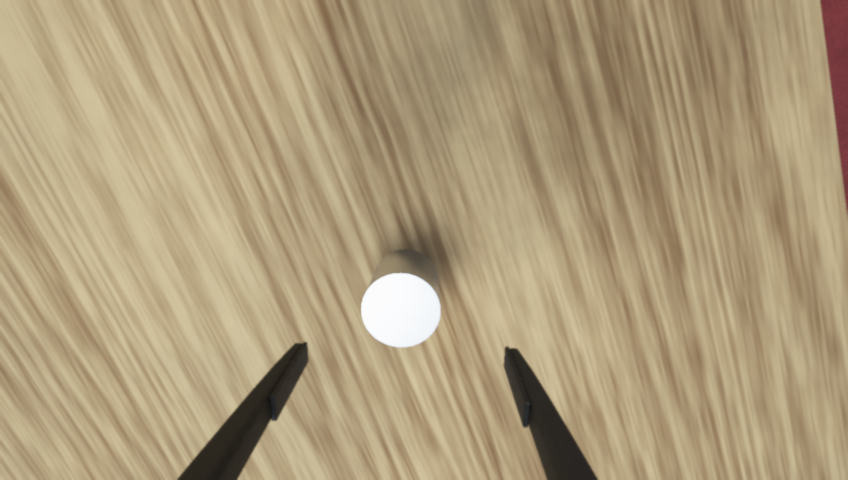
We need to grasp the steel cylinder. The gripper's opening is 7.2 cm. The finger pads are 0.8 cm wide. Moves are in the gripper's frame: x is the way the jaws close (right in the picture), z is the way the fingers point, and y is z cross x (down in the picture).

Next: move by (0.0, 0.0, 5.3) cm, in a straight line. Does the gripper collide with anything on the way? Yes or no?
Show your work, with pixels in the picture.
Path of the gripper's tip: (405, 353) to (411, 299)
Height above the table: 11.4 cm to 6.1 cm
Nothing is in the way.
Answer: No

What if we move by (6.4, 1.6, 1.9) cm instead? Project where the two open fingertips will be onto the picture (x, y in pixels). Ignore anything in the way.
(475, 366) and (647, 370)

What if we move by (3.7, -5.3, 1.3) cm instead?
(412, 206) and (609, 210)
